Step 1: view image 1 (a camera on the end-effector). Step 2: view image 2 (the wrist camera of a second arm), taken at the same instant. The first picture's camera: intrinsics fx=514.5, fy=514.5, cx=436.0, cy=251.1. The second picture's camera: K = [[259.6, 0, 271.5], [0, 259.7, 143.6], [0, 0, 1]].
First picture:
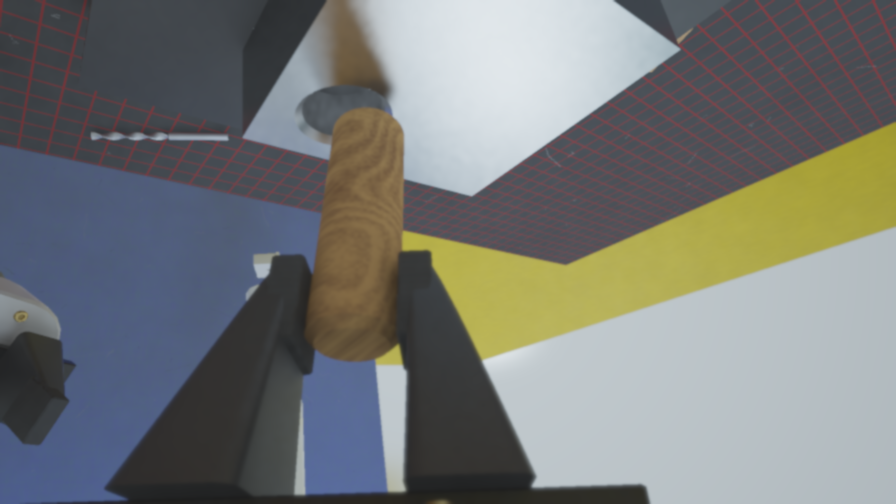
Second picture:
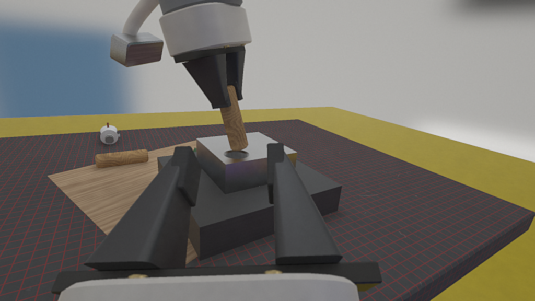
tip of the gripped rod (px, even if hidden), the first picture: (369, 131)
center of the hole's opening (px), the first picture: (344, 118)
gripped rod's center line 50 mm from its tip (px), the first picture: (357, 284)
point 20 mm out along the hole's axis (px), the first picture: (350, 180)
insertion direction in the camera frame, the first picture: [-0.14, -0.92, 0.37]
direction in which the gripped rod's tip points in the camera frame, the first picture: [-0.02, -0.80, 0.59]
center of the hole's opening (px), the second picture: (236, 154)
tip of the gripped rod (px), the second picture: (239, 148)
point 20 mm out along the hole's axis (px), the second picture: (237, 135)
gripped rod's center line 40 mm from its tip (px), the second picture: (230, 111)
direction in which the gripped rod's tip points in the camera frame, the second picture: [0.20, 0.92, 0.33]
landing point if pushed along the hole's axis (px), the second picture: (239, 152)
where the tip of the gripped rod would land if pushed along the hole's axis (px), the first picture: (367, 117)
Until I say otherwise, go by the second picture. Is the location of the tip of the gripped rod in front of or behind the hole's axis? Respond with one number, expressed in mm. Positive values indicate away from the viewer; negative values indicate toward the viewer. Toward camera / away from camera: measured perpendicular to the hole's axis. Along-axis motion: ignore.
5.5
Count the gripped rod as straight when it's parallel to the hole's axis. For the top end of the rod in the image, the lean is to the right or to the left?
left
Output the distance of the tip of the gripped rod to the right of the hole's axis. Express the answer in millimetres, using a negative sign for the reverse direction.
3.4
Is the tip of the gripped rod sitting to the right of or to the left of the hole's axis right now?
right
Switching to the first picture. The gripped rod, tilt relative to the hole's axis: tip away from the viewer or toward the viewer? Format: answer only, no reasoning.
away
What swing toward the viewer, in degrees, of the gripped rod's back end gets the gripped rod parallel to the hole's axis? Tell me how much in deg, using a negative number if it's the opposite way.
-14
